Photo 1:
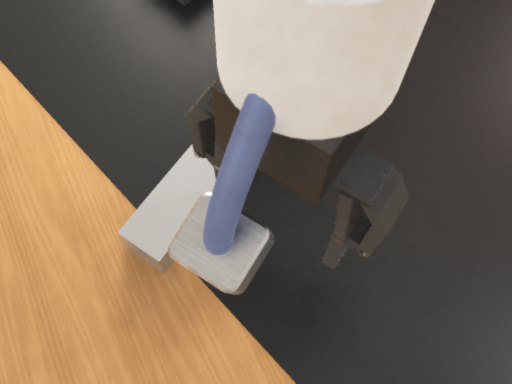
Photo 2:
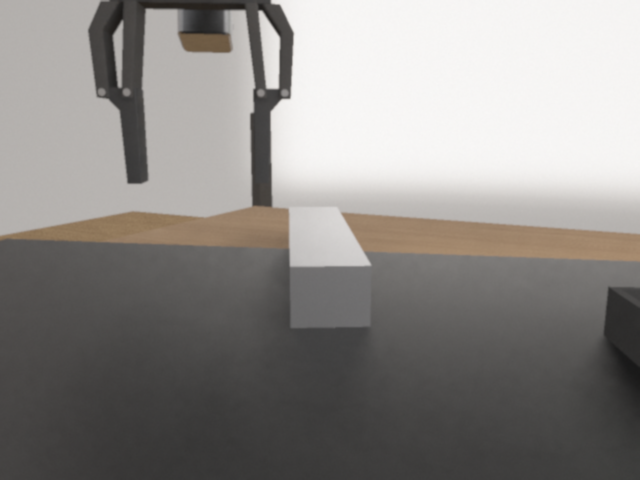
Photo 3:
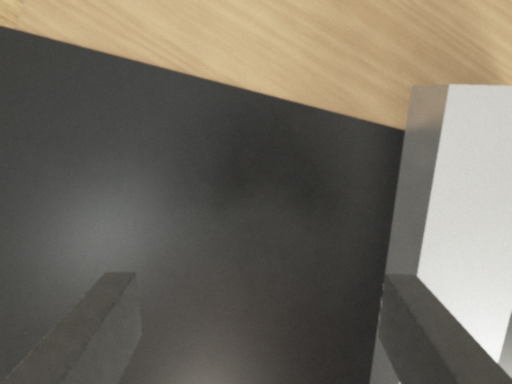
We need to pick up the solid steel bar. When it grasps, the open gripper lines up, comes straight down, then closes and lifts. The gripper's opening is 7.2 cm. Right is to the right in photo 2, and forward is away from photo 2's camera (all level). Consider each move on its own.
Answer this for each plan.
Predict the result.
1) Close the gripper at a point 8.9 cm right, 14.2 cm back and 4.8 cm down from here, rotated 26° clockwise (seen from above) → A finger catches its edge, and pushes it aside.
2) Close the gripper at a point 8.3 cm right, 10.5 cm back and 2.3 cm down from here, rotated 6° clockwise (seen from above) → The fingers miss it, and close on air.
